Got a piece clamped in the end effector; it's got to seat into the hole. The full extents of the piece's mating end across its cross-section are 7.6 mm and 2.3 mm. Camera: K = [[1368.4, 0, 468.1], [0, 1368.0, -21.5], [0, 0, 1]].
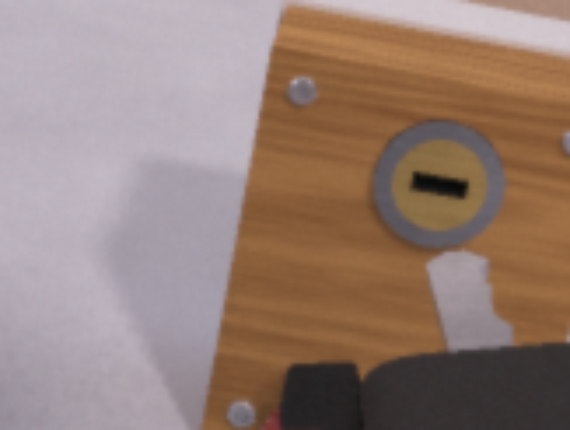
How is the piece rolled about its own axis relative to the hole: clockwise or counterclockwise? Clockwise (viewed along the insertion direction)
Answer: Counterclockwise
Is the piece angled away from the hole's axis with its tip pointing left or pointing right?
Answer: Left
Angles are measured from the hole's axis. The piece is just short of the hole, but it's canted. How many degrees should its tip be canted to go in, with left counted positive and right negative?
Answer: -6°
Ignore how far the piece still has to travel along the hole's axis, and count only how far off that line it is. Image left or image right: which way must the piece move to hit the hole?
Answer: Image left
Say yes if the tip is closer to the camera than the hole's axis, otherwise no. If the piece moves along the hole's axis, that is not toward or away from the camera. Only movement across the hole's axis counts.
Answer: Yes
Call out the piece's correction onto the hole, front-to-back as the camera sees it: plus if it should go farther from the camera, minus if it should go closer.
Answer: +1.3 mm
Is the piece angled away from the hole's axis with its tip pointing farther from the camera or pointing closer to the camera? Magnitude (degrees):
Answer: Closer, 2°
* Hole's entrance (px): [439, 185]
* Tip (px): [455, 260]
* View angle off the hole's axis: 20°
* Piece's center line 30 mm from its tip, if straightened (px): [465, 378]
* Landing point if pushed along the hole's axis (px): [447, 176]
